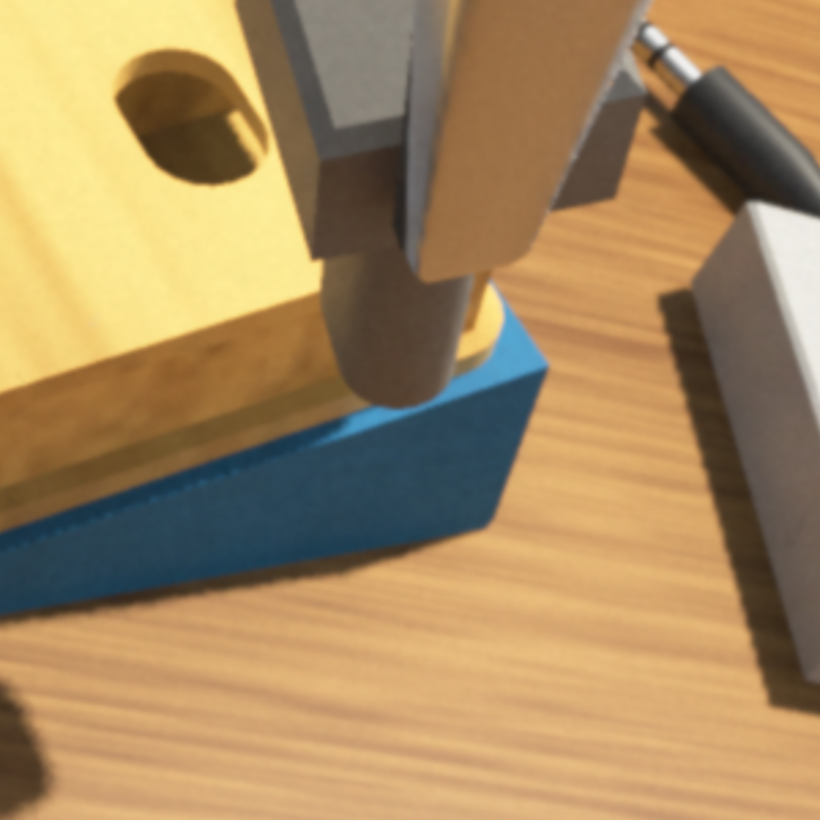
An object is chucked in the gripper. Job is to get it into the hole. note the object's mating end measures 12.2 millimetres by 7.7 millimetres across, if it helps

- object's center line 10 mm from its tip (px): (398, 254)
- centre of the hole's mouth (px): (190, 115)
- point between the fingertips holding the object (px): (400, 88)
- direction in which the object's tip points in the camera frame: [-0.01, 0.40, 0.92]
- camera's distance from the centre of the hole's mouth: 17.1 cm
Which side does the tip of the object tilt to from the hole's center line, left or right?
right
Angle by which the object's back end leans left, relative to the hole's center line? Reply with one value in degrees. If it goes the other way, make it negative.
4
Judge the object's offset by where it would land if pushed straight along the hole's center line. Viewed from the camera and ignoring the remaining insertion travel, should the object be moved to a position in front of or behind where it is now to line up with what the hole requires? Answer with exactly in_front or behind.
behind
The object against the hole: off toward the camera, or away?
toward the camera
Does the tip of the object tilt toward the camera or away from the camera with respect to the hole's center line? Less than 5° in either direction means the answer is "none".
away
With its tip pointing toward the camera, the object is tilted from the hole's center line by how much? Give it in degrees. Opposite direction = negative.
-11
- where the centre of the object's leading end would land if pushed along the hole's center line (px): (375, 374)
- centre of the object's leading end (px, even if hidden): (386, 333)
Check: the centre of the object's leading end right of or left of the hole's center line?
right
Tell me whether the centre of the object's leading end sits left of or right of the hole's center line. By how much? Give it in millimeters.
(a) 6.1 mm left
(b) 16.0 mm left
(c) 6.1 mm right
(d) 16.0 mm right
d
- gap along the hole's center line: 4.3 mm
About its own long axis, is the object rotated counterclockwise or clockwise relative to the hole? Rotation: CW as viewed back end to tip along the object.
clockwise
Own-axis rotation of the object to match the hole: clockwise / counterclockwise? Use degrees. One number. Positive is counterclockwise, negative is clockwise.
12
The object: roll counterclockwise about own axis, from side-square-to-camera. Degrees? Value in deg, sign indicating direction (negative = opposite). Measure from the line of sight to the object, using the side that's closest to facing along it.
23
